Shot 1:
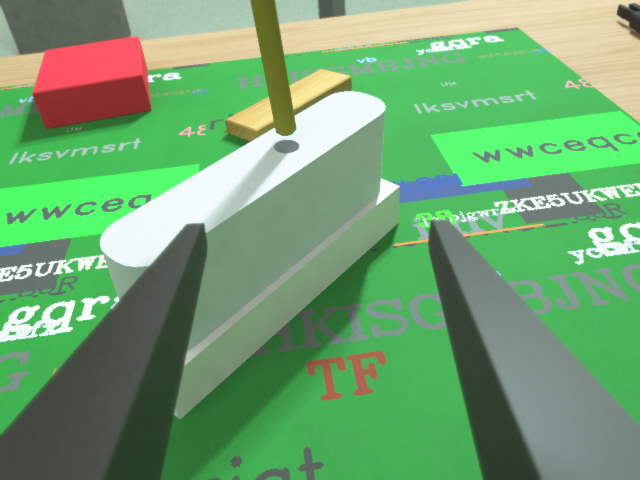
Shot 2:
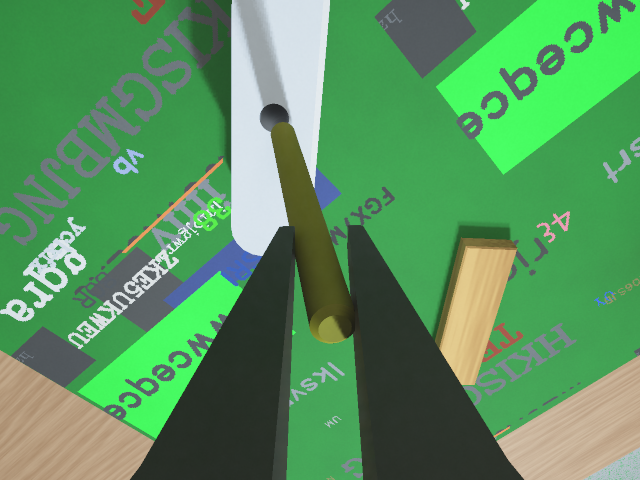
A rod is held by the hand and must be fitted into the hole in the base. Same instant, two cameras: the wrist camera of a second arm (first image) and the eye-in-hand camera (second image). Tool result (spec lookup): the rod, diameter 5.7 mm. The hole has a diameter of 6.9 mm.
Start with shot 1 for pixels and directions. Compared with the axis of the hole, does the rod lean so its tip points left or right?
Right

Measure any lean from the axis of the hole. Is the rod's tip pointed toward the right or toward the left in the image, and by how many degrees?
Toward the right, 6°

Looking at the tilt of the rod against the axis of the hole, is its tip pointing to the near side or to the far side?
Near side

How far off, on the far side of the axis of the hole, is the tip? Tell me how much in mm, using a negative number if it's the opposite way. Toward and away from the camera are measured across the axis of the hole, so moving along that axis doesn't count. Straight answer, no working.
3.4

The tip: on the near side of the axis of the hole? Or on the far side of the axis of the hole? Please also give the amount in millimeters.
3.4 mm to the far side

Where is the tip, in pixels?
[286, 132]

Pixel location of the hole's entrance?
[286, 146]

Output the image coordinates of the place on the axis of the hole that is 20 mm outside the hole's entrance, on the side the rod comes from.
[282, 75]

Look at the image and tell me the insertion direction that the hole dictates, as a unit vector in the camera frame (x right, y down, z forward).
[0.01, 0.76, 0.65]

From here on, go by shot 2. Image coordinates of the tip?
[282, 133]

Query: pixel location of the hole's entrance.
[274, 118]

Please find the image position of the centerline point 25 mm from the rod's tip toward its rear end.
[293, 172]

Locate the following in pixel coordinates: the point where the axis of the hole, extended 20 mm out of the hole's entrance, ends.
[267, 147]

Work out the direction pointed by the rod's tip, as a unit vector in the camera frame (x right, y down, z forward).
[-0.15, -0.48, 0.86]

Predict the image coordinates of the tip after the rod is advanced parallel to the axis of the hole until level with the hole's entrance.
[283, 130]

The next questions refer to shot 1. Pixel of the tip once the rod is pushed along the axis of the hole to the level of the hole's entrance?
[287, 139]

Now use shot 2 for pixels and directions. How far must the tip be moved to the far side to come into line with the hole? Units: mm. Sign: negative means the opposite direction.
-2.3

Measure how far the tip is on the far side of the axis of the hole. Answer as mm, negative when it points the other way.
2.3

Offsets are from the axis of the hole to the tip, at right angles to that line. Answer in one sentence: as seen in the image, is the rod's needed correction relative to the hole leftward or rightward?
Its needed correction is leftward.

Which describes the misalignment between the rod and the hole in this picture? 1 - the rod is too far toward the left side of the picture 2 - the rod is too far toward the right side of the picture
2
